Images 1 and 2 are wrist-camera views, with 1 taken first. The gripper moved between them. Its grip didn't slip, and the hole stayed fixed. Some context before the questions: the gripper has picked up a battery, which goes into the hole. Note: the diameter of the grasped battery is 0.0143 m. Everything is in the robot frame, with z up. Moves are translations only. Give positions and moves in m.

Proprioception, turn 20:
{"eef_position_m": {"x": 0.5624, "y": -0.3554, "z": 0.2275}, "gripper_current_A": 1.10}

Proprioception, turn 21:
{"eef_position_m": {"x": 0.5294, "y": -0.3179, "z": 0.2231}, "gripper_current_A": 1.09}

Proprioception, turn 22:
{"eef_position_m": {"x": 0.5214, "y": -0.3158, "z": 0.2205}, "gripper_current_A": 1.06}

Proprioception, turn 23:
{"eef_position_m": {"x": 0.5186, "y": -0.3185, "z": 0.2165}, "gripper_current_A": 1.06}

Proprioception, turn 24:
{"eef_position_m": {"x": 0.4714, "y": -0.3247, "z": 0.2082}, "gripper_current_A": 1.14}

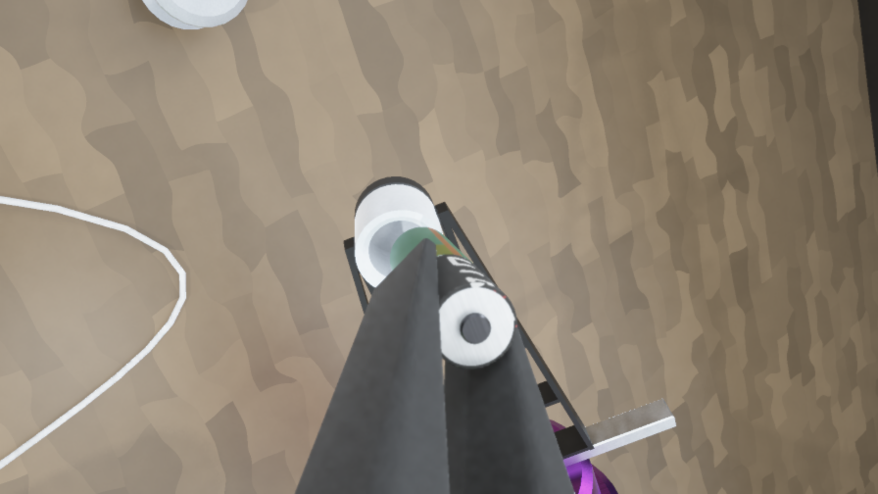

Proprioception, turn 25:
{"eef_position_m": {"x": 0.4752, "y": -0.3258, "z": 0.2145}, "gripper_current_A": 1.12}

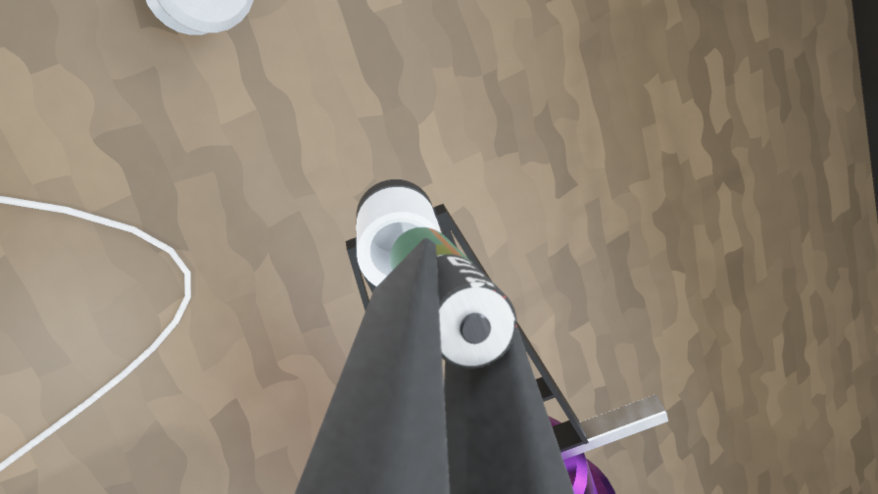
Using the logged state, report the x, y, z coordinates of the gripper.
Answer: {"x": 0.4752, "y": -0.3258, "z": 0.2145}
